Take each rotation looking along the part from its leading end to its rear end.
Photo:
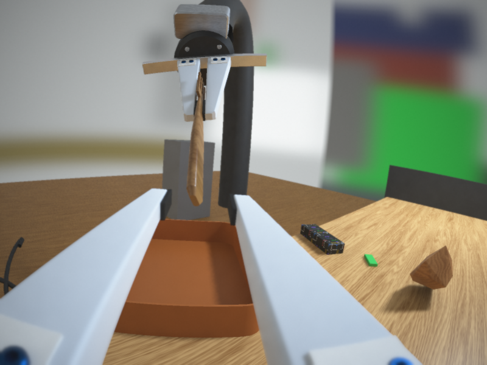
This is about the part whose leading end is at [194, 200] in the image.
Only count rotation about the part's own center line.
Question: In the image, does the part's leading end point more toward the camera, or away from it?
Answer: Toward
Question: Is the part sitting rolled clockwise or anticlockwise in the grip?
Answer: Anticlockwise
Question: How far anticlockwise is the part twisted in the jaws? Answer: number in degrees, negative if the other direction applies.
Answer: +10
